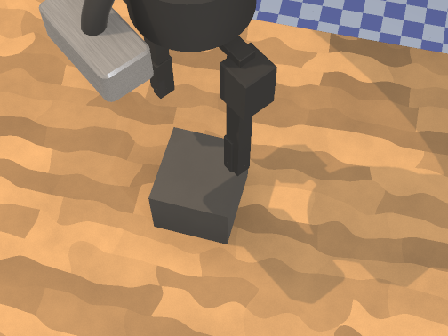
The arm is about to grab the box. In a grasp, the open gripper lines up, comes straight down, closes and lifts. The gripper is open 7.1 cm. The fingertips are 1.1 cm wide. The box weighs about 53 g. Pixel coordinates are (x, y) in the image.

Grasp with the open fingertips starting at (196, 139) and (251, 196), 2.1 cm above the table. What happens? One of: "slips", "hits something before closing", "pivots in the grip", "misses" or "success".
slips
